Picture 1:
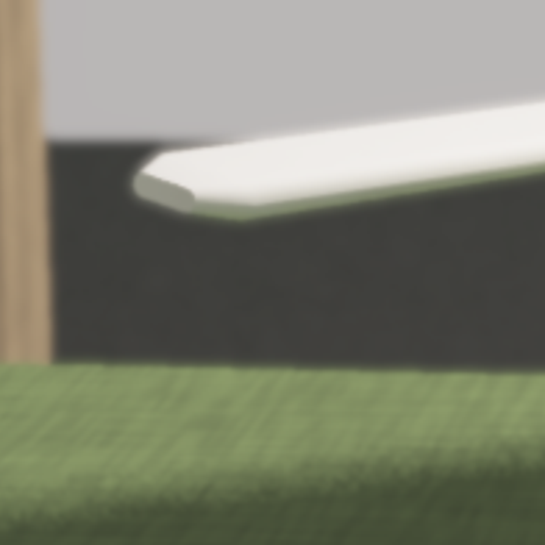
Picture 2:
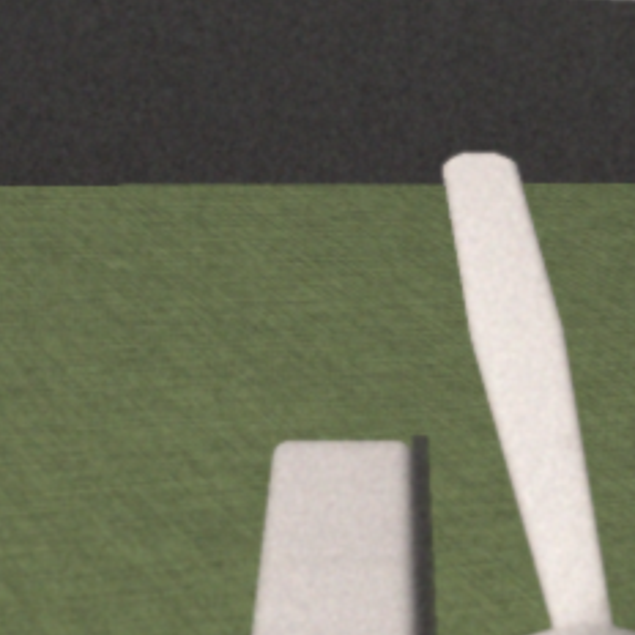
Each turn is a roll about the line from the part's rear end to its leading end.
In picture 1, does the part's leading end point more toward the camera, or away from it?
Toward
